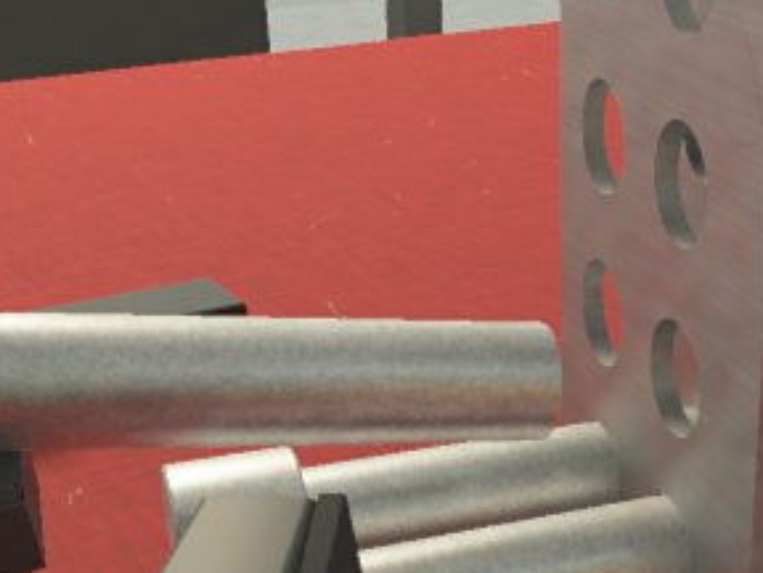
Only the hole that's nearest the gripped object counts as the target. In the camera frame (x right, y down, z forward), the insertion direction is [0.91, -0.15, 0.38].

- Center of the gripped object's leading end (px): [540, 381]
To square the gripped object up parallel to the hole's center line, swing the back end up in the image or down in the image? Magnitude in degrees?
8° down
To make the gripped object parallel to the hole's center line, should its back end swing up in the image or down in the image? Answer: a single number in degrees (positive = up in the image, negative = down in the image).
-8
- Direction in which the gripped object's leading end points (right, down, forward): [0.90, -0.01, 0.44]
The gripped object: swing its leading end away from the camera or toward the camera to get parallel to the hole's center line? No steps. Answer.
Toward
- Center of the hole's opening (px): [674, 377]
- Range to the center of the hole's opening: 18.4 cm
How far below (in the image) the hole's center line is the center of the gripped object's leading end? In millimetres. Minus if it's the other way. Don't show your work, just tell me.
-2
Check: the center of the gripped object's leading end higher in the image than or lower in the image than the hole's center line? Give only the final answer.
Higher
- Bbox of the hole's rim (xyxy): [650, 318, 699, 437]
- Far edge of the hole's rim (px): [651, 380]
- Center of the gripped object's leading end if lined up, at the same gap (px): [553, 396]
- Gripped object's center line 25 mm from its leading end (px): [346, 381]
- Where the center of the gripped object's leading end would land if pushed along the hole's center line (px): [657, 364]
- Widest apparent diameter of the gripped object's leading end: 117 px
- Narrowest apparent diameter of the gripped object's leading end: 42 px
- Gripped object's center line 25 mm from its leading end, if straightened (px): [346, 410]
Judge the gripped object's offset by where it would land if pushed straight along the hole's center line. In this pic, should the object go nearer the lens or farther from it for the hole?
Nearer
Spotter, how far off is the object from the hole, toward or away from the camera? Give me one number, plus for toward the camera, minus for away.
-5 mm
